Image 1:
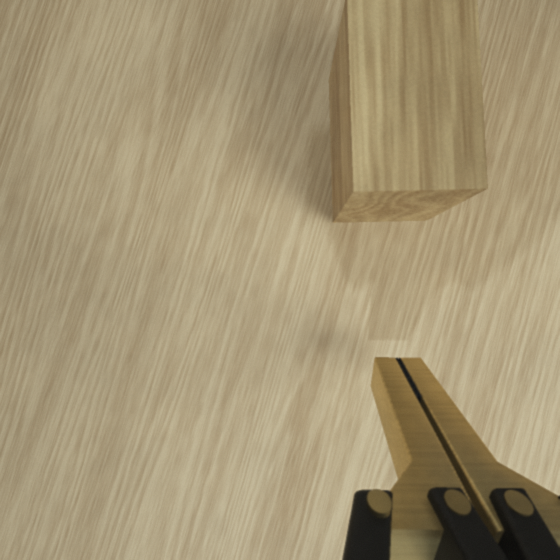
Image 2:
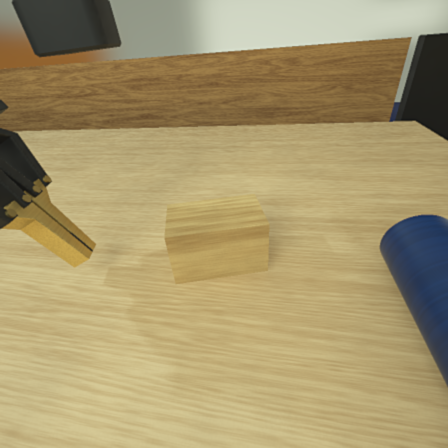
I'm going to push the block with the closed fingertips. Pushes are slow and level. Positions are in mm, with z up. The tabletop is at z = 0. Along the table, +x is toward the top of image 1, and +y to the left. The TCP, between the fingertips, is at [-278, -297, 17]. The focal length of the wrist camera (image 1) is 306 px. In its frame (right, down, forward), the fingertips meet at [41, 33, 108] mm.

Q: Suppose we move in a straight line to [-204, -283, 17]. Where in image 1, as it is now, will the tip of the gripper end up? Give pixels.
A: [354, 167]

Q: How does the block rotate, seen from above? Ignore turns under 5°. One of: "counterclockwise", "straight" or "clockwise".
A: clockwise
